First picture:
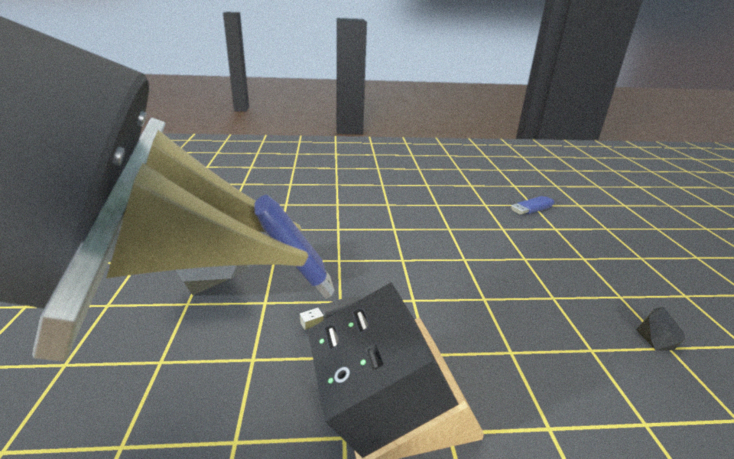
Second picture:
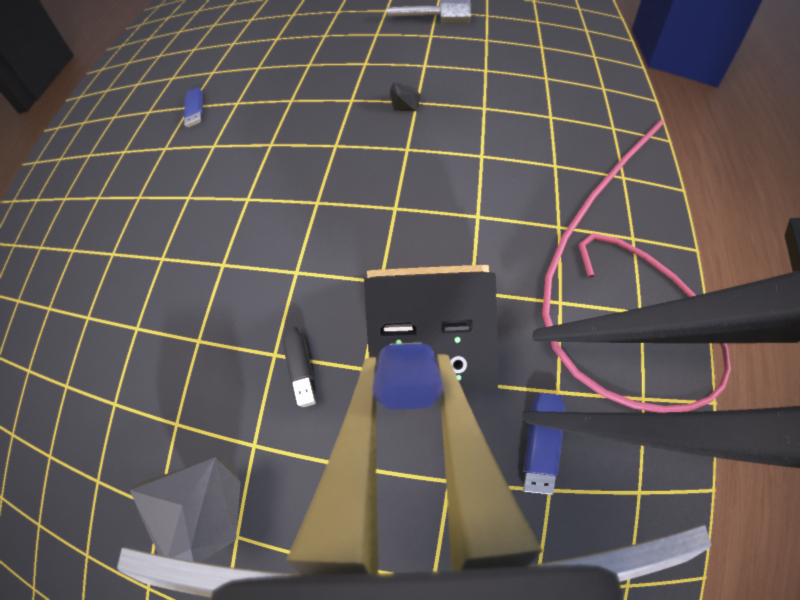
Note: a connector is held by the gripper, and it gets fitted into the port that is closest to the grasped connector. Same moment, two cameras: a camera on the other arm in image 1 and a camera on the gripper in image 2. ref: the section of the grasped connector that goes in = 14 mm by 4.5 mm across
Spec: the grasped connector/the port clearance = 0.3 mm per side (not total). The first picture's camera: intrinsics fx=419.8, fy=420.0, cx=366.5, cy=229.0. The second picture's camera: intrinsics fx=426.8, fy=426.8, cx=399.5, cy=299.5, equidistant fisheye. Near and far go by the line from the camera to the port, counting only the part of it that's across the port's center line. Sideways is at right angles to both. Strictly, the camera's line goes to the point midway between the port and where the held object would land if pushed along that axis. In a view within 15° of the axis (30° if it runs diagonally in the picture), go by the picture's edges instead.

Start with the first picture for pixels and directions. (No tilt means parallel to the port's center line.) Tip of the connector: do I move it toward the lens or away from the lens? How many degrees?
Toward the lens, 2°
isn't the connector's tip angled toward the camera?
no
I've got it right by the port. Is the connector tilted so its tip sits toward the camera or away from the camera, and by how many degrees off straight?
Tip away from the camera, 2°
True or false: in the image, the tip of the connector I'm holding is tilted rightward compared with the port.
True
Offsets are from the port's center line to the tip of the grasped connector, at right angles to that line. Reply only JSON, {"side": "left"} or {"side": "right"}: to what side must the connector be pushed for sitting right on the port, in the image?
{"side": "right"}
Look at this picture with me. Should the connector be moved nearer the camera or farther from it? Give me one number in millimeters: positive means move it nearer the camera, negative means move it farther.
-3.5 mm
